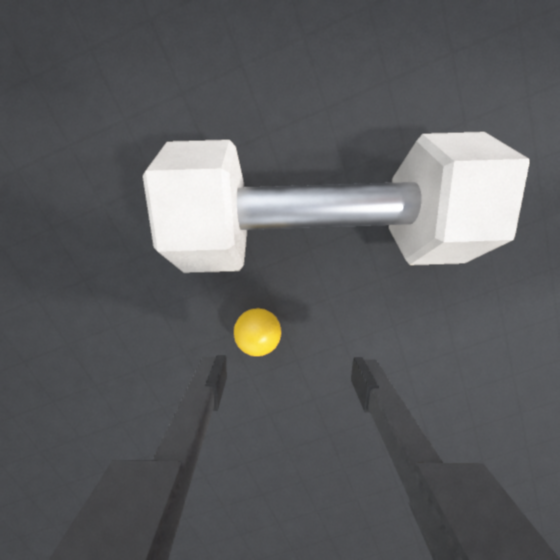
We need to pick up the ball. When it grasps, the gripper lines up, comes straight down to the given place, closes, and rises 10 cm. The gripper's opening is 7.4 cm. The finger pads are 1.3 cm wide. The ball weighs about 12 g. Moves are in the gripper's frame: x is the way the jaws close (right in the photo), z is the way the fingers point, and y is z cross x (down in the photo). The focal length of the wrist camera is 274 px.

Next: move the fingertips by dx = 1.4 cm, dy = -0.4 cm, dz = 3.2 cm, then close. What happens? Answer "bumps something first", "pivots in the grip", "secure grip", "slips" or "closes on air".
bumps something first

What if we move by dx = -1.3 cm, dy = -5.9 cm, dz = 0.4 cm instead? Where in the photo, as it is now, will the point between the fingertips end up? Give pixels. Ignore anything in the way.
(269, 268)

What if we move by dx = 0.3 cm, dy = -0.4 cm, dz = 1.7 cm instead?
(293, 346)
